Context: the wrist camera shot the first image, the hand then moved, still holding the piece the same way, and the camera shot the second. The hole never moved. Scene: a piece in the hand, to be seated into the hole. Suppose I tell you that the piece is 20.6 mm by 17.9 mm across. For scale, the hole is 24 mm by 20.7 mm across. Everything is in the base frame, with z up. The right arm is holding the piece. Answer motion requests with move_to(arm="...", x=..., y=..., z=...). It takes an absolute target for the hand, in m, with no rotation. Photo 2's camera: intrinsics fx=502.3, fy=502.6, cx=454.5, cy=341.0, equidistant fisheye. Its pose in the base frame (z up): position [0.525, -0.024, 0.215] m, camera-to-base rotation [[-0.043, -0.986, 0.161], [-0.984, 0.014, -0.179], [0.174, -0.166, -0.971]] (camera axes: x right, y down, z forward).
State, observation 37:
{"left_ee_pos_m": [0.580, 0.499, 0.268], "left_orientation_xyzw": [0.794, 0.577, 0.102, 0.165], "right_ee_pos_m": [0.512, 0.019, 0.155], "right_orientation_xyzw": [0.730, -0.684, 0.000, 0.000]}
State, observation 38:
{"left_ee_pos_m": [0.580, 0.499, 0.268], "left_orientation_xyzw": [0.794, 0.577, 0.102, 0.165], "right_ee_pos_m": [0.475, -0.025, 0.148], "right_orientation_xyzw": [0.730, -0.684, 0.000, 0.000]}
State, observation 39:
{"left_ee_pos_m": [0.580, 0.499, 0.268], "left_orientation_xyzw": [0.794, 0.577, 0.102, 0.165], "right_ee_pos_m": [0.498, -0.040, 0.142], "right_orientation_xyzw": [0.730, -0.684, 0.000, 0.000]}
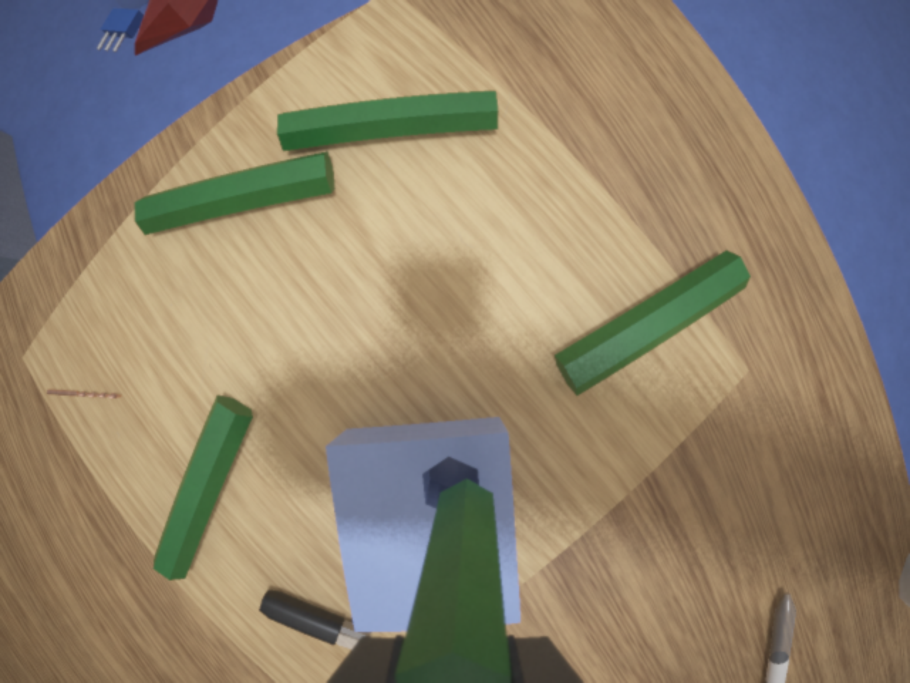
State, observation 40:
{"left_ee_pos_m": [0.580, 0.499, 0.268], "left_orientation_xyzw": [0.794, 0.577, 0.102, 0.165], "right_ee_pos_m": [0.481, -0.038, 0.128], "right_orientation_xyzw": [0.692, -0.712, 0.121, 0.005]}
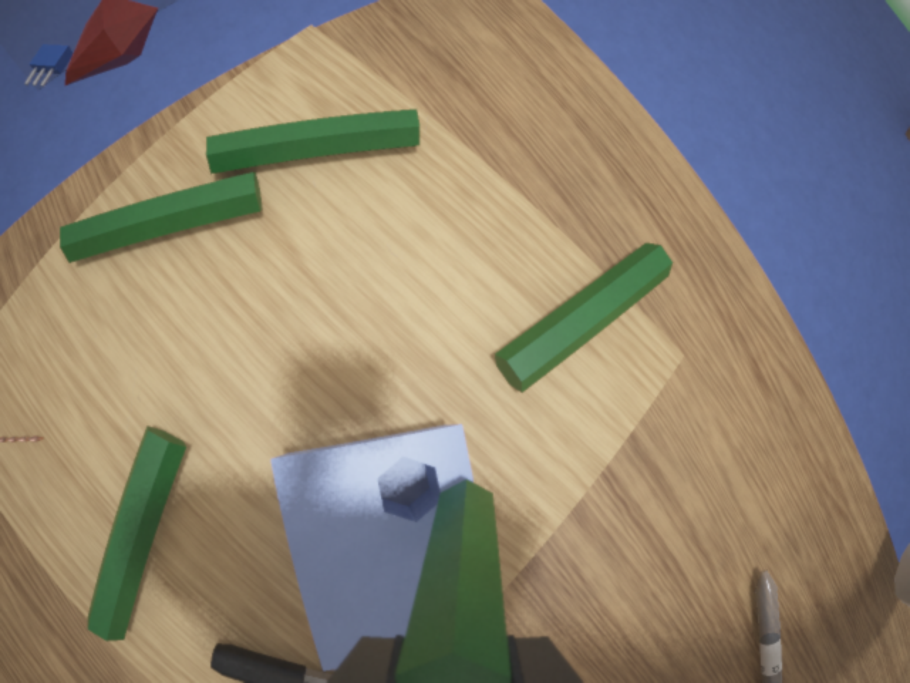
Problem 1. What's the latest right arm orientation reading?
[0.692, -0.712, 0.121, 0.005]
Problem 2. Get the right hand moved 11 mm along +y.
move_to(arm="right", x=0.481, y=-0.027, z=0.128)
